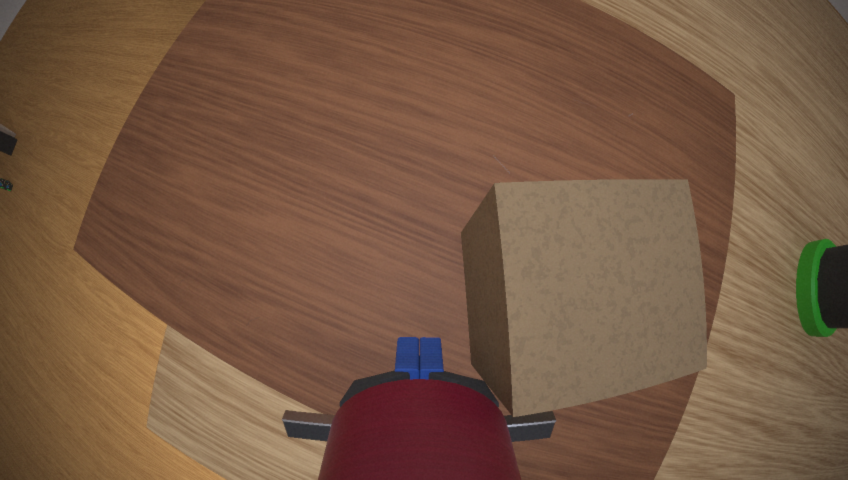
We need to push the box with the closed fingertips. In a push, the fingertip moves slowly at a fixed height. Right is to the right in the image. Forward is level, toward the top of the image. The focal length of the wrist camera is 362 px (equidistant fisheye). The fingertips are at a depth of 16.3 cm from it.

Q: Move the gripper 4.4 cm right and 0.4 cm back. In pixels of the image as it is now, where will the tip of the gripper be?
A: (510, 362)

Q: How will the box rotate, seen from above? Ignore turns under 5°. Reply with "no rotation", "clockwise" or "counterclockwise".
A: counterclockwise
